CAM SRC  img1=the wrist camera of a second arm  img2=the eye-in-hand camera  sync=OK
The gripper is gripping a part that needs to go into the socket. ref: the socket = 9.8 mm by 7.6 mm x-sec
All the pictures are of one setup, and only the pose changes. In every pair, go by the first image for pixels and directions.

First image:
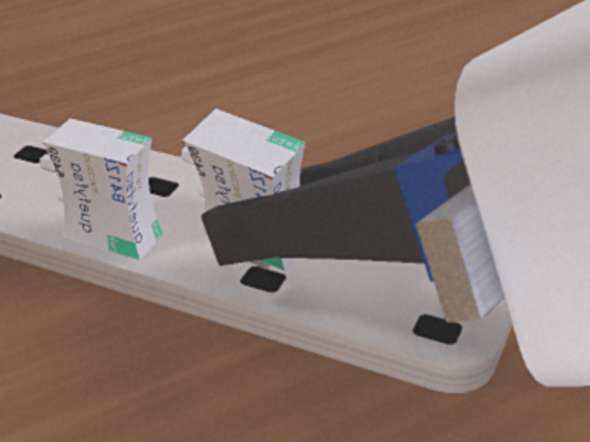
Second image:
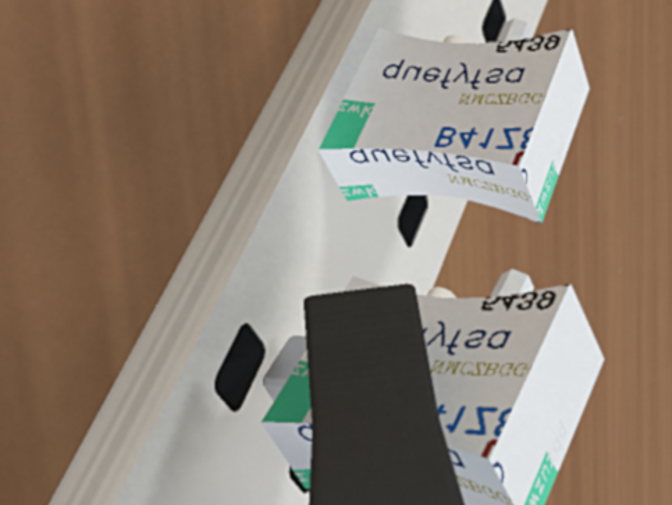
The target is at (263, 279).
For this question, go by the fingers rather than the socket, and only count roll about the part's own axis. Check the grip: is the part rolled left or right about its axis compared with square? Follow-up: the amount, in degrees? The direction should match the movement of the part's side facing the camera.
Right, 1.2°
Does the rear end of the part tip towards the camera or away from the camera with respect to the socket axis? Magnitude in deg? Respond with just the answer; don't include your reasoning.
Towards, 8.6°
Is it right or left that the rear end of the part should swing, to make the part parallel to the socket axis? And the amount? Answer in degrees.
Right, 5.0°
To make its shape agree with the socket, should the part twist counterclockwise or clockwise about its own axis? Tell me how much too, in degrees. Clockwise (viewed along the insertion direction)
Counterclockwise, 11.1°
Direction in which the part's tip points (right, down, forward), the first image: [0.15, 0.63, 0.77]

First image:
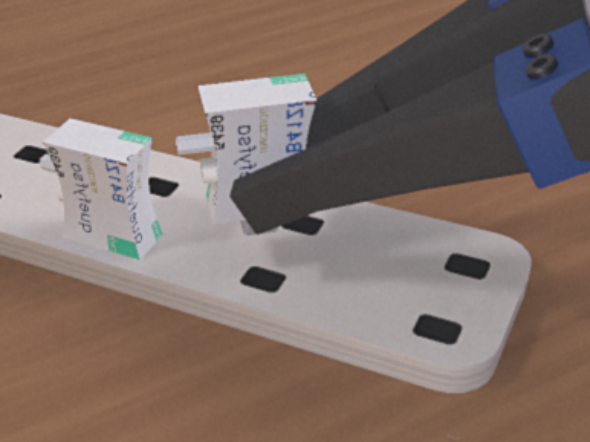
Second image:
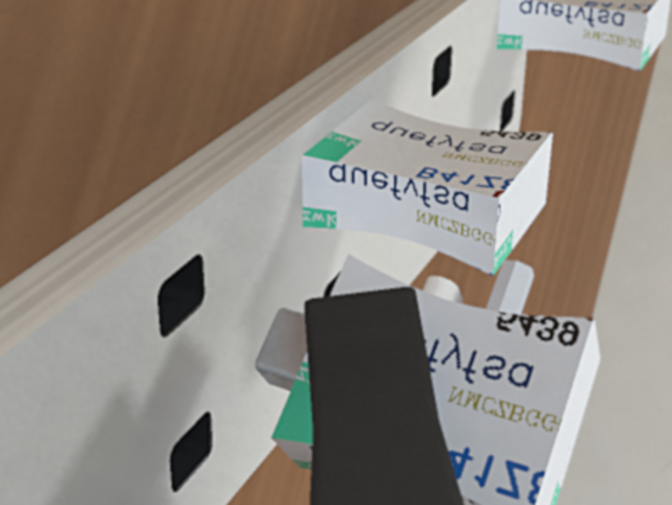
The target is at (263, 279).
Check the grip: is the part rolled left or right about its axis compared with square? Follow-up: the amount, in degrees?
Right, 18.6°
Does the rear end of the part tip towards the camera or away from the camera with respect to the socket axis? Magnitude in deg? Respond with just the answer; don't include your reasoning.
0.0°
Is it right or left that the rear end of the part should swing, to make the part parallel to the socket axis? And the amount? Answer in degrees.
0.0°
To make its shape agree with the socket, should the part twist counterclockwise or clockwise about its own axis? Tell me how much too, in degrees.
Clockwise, 35.3°
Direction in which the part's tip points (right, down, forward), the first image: [0.05, 0.74, 0.67]

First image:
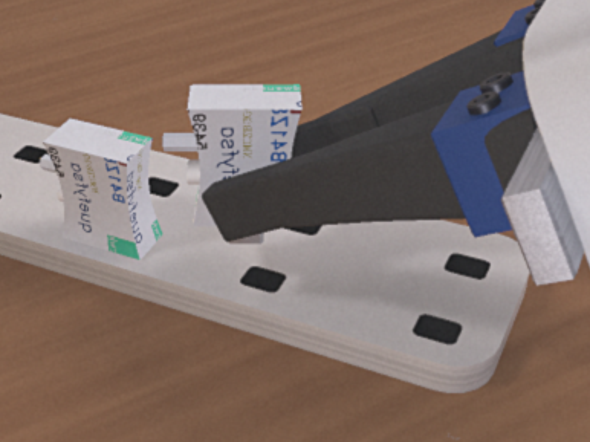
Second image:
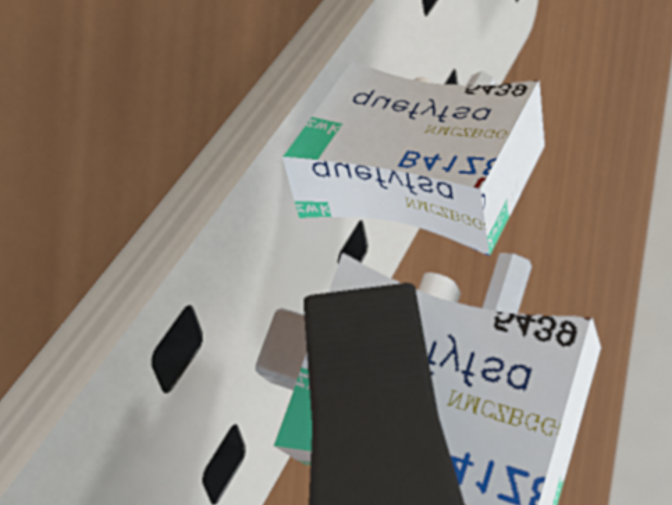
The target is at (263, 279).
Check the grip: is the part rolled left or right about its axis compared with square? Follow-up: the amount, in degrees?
Right, 25.1°
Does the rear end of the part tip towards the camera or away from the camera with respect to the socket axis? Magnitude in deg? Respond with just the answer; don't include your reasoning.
Away, 3.6°
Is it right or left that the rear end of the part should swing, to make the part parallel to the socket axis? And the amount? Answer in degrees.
Left, 1.5°
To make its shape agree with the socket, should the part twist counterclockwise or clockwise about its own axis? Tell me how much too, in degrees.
Clockwise, 25.1°
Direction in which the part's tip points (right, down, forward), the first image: [0.03, 0.78, 0.63]

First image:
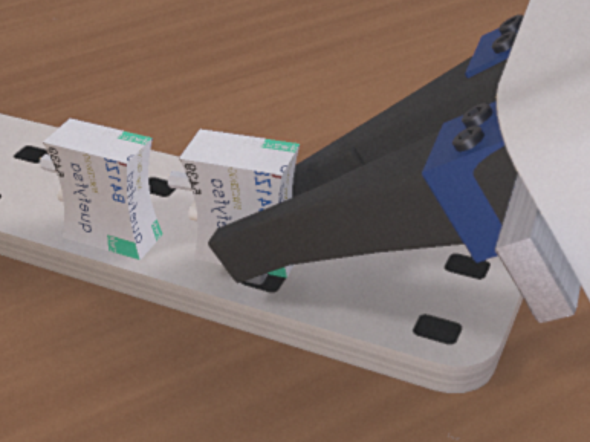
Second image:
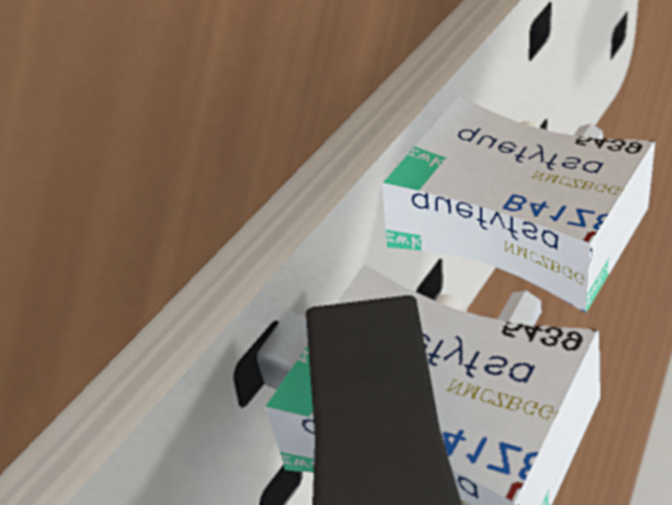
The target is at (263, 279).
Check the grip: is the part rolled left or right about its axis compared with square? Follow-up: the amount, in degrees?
0.0°
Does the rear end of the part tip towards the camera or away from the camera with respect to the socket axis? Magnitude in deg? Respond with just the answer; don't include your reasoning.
Towards, 1.7°
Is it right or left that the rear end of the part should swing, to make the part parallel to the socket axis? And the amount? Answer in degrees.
Right, 2.5°
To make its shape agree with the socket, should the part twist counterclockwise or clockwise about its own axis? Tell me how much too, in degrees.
Clockwise, 4.6°
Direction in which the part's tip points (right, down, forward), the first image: [0.10, 0.72, 0.69]

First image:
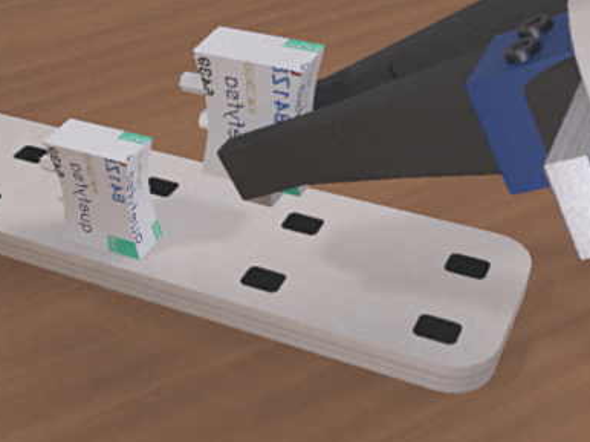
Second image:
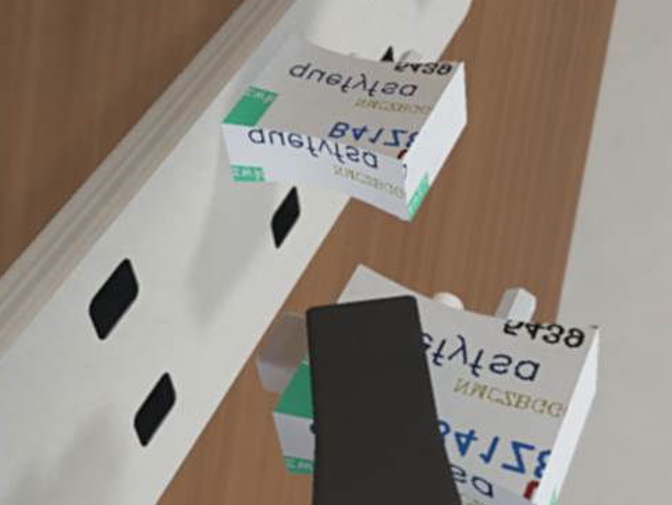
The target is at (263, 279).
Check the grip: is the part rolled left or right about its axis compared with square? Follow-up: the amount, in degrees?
0.0°
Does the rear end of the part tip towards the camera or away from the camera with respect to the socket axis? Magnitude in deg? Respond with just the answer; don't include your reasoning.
0.0°
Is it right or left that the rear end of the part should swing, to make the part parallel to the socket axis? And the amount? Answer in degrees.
0.0°
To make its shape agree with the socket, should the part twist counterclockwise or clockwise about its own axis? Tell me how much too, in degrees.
0.0°
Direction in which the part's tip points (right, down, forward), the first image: [0.05, 0.74, 0.67]

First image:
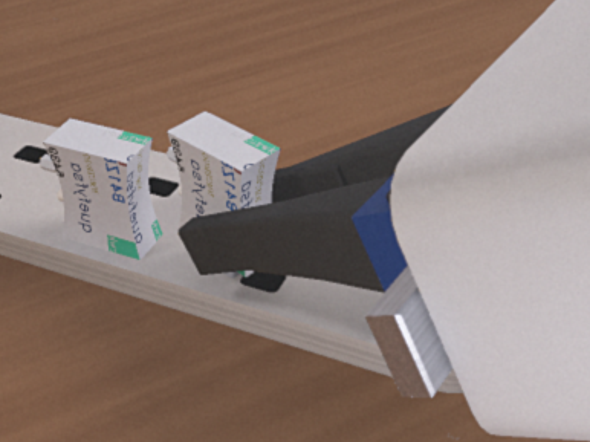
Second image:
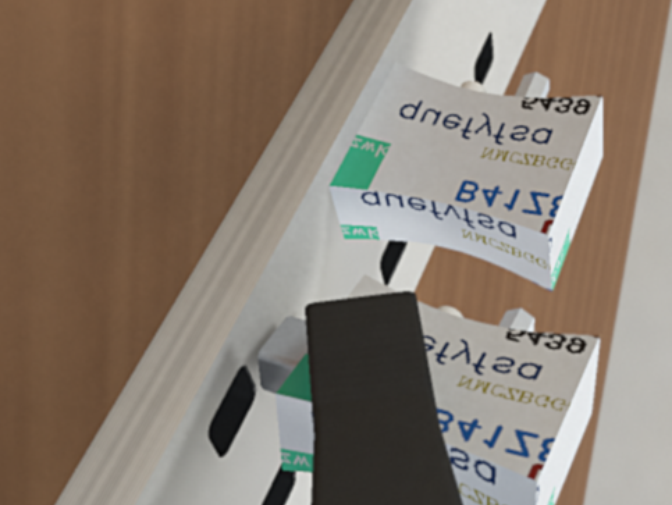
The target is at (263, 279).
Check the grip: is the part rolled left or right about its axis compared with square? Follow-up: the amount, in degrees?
Left, 10.6°
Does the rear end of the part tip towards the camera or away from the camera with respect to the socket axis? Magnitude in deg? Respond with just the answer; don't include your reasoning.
Away, 0.1°
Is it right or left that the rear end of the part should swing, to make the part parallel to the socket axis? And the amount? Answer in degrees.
0.0°
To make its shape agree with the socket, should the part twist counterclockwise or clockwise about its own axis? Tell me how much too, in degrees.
Counterclockwise, 19.2°
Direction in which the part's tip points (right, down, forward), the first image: [0.05, 0.74, 0.67]
